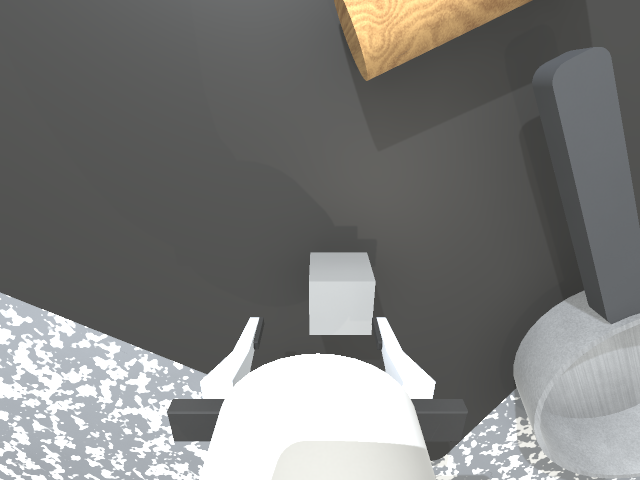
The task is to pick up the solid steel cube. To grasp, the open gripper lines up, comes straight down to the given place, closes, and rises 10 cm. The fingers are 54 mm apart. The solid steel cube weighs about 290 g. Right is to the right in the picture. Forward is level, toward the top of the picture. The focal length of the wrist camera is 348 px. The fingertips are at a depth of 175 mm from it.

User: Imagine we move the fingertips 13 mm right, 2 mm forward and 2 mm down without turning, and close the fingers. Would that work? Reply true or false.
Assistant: false

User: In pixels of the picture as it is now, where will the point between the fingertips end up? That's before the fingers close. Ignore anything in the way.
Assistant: [343, 314]

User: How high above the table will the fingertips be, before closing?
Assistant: 37 mm

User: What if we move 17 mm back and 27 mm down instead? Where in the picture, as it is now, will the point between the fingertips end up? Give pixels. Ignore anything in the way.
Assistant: [318, 316]

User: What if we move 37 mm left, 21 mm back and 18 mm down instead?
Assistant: [253, 331]

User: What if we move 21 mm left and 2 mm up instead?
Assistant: [274, 322]

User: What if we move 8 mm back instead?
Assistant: [318, 332]

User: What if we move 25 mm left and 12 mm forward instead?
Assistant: [266, 299]
